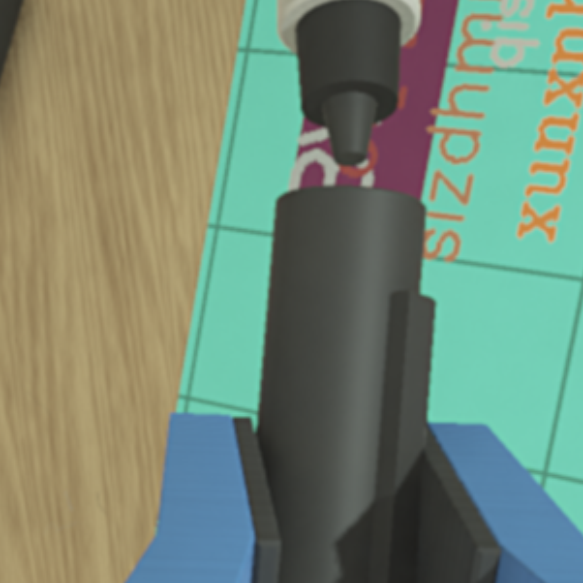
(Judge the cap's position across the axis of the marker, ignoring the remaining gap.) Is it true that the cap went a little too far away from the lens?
No
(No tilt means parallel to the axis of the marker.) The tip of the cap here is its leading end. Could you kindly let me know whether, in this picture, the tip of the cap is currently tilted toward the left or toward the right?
The tip is tilted toward the right.
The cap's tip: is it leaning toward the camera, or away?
toward
